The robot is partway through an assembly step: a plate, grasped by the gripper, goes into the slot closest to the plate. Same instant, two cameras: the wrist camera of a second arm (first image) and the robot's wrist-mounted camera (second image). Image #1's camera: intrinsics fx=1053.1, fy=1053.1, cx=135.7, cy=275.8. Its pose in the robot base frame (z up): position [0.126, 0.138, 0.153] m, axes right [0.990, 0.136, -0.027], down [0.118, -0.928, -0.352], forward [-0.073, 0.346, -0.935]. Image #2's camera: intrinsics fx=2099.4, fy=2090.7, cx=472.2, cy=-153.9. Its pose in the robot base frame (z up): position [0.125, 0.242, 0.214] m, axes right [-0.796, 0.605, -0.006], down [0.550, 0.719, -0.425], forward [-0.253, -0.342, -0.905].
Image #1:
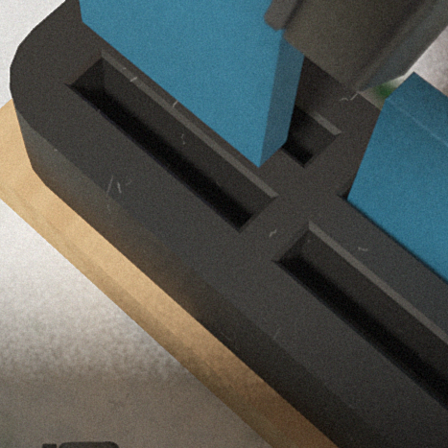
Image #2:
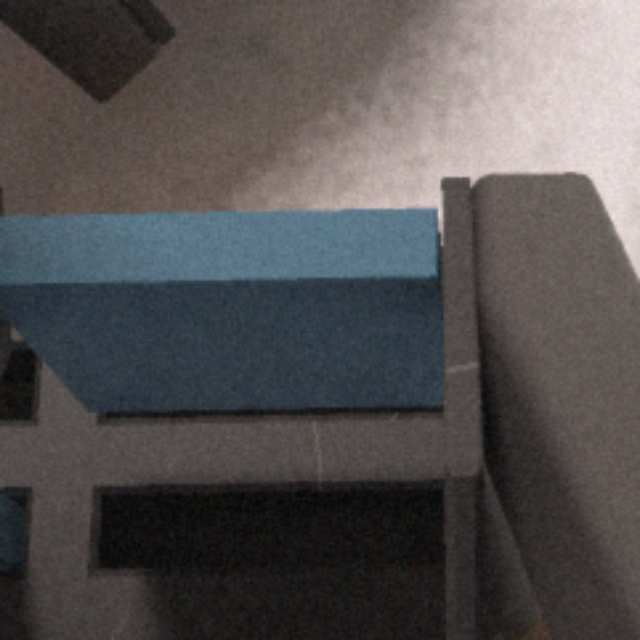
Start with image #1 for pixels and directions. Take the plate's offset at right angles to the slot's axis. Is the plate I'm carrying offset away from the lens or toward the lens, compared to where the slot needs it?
It's offset away from the lens.
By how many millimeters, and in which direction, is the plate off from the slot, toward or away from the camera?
1.7 mm away from the camera
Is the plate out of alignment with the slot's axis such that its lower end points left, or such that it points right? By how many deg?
Right, 0.6°
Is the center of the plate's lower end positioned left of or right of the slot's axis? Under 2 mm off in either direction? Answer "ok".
ok
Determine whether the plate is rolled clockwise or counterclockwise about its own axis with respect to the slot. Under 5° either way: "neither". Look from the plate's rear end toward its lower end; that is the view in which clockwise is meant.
neither
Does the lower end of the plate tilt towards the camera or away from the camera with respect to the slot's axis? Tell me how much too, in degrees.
Away, 1.2°
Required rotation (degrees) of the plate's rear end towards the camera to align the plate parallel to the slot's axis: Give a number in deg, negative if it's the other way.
-1.2
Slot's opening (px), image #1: (168, 137)
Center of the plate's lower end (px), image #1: (181, 80)
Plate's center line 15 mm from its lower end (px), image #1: (181, 10)
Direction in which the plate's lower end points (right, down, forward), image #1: [0.04, 0.33, 0.94]
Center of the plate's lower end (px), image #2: (270, 379)
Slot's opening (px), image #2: (283, 378)
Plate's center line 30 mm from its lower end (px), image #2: (227, 285)
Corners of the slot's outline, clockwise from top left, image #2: (108, 346), (460, 340), (461, 410), (104, 417)
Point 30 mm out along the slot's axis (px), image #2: (248, 299)
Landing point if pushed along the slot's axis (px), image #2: (283, 405)
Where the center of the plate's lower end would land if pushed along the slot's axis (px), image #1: (180, 126)
